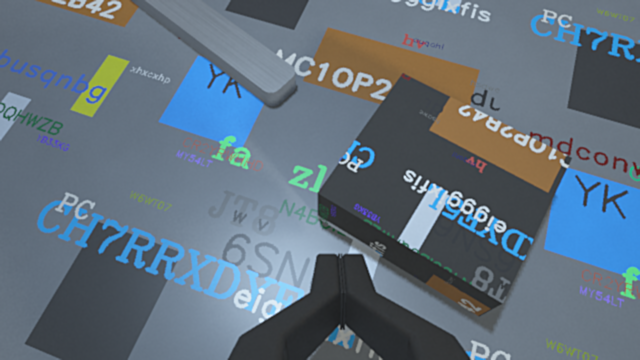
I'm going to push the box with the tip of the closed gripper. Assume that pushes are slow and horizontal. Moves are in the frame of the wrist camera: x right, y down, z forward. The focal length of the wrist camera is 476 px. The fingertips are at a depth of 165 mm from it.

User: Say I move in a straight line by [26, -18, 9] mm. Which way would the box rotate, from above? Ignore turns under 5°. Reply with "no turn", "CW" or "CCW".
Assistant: no turn

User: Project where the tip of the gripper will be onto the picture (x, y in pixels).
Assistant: [410, 216]
